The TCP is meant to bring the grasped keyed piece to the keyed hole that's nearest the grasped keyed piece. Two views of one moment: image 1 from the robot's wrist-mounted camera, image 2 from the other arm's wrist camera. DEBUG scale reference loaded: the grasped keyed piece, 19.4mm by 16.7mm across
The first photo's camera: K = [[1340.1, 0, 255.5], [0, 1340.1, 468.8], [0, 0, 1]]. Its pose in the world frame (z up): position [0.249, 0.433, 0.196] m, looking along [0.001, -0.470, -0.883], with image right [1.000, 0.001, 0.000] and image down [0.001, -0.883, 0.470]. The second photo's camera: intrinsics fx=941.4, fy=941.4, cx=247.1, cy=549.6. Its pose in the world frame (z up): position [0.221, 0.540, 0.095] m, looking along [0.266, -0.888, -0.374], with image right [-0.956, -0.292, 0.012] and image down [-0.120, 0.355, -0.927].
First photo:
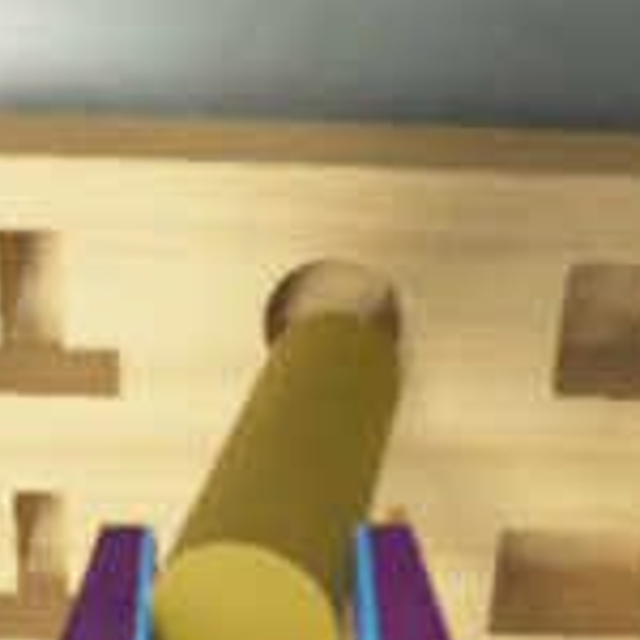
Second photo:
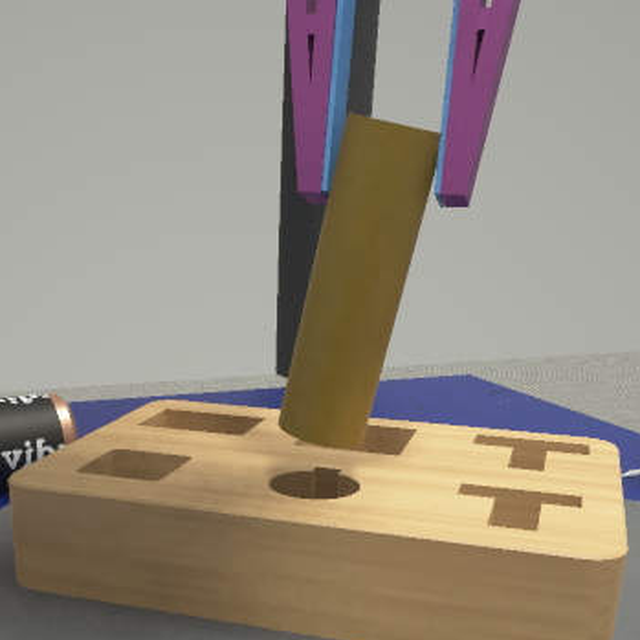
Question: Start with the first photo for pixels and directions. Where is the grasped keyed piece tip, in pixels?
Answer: [334, 376]
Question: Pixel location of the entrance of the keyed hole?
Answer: [332, 324]
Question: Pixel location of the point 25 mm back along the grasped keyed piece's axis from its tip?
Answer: [299, 470]
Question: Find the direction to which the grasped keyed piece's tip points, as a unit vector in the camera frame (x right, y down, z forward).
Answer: [0.20, -0.45, 0.87]
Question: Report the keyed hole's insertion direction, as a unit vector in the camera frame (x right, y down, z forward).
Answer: [0.00, -0.47, 0.88]
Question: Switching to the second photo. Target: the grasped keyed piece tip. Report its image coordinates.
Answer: [320, 431]
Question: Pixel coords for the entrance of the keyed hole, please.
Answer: [314, 484]
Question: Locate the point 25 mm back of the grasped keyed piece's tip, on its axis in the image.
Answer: [352, 302]
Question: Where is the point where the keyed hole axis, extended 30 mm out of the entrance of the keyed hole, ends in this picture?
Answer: [320, 327]
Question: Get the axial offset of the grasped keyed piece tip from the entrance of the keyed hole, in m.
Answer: 0.010
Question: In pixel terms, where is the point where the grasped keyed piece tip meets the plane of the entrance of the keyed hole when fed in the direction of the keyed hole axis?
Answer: [318, 480]
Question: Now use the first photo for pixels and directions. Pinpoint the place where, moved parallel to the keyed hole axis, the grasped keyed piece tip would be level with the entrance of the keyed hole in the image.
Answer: [330, 345]
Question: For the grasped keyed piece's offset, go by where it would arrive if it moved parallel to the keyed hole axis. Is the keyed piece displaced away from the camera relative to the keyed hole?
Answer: Yes
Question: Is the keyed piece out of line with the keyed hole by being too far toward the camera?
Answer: No
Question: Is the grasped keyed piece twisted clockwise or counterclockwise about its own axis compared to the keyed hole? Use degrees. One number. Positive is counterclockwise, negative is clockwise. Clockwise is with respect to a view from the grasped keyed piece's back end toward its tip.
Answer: 2
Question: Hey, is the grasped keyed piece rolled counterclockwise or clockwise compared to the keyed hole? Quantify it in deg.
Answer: 2° counterclockwise
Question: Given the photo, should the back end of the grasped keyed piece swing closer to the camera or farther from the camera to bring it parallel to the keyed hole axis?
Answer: Farther
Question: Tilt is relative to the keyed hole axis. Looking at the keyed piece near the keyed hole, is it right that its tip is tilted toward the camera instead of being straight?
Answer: No
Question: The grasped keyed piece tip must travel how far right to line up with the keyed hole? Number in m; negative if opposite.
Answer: 0.001
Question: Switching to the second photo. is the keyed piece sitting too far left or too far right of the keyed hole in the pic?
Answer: too far right
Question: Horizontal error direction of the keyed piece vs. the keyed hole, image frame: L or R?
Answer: R
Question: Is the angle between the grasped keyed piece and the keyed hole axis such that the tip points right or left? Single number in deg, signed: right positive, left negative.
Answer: -11
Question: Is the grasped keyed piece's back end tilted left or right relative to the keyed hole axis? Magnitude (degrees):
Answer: 11° right
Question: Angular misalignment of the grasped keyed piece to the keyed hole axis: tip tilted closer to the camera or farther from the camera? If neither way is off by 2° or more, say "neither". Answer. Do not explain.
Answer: Farther
